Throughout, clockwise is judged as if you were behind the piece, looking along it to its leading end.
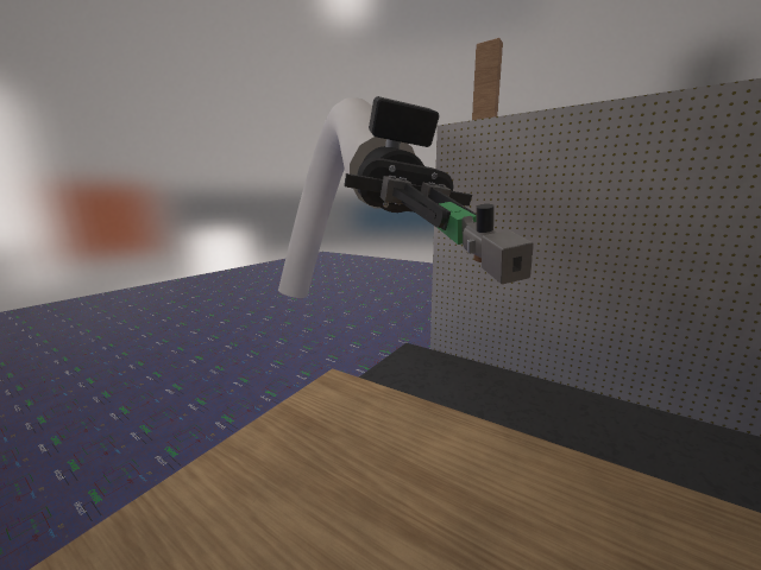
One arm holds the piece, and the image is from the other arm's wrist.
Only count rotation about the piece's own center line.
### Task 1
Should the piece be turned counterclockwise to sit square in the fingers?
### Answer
yes
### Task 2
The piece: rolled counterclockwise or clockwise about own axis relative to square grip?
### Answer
clockwise
